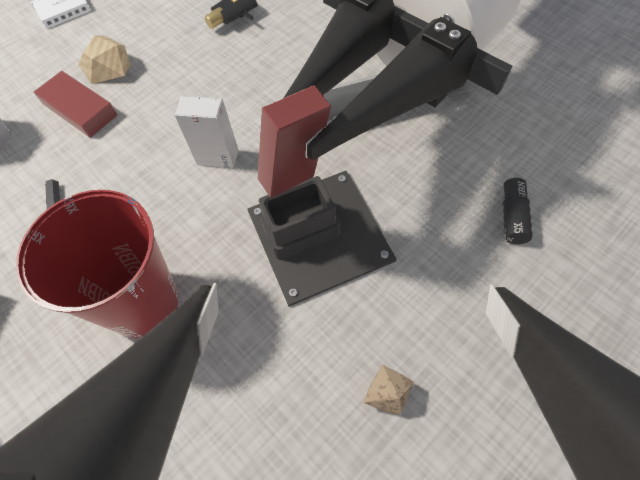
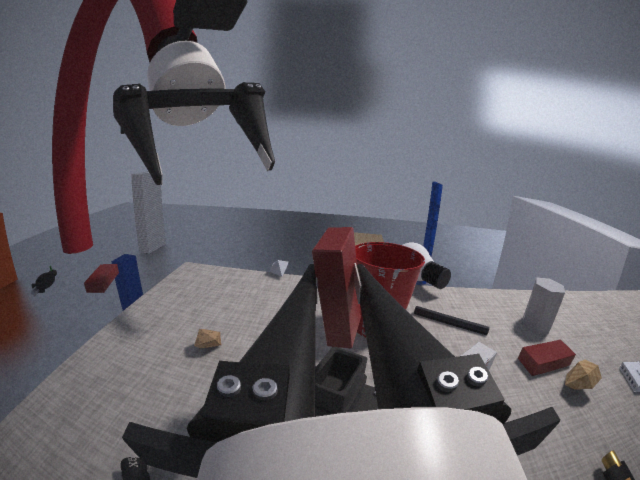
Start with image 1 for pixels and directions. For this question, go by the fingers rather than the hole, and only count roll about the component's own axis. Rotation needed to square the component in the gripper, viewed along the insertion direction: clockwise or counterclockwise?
Counterclockwise
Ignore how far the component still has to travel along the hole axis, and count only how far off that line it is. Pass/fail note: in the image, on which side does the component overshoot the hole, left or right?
Left
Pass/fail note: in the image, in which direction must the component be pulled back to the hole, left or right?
Right
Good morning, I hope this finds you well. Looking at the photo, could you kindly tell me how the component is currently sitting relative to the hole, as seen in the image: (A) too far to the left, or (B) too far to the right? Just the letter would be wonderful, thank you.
A
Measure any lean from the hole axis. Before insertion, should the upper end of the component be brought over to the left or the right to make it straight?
left
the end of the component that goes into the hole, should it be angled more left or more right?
right
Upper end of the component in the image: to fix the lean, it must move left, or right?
left
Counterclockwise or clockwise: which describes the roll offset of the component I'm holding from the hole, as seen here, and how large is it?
Counterclockwise, 11°.
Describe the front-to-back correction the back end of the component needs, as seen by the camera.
Leaning away from the camera
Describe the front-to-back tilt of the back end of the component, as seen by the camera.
Leaning toward the camera
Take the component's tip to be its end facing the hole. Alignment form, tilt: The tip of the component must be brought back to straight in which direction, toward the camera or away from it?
The tip must be brought back 5° toward the camera.
